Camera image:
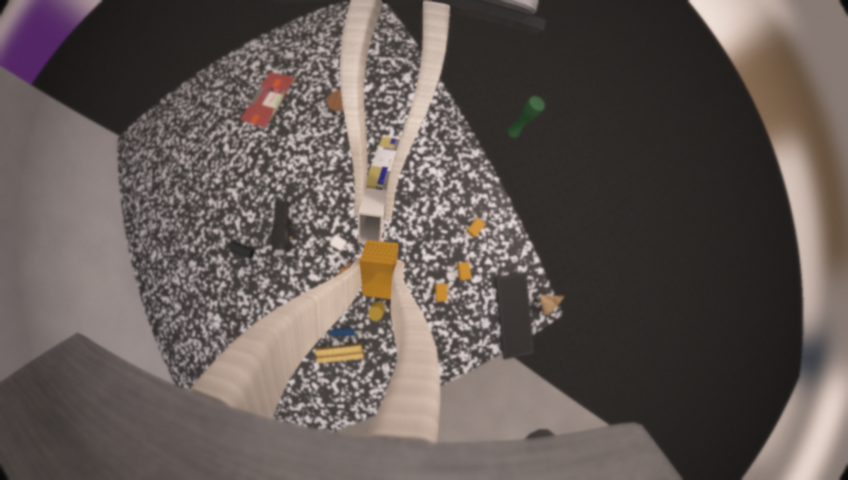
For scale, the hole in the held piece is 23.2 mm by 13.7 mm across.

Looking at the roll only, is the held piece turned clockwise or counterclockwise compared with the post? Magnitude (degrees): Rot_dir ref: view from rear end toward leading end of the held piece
counterclockwise, 5.1°

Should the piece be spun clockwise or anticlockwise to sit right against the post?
clockwise

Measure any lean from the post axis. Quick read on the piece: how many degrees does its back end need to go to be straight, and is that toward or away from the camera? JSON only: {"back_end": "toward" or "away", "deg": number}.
{"back_end": "away", "deg": 3.7}

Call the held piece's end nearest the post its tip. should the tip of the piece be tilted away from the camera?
no

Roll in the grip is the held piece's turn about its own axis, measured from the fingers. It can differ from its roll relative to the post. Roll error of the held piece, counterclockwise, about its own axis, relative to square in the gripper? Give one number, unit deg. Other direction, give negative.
-0.1

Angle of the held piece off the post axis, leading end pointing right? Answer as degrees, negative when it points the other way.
3.5

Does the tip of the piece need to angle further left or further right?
Further left

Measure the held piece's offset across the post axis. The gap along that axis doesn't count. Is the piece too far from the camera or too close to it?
Too far from the camera, by 9.0 mm.

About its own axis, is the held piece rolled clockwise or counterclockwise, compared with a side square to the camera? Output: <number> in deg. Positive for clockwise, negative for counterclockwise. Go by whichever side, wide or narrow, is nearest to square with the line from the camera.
-12.0
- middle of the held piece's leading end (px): (382, 259)
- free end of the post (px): (369, 229)
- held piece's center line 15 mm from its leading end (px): (377, 279)
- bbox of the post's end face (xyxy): [357, 212, 382, 245]
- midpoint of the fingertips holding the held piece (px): (379, 271)
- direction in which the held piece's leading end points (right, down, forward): [0.08, -0.62, 0.78]

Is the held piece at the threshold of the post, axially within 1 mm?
no
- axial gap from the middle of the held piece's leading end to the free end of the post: 11.3 mm
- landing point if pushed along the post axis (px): (385, 245)
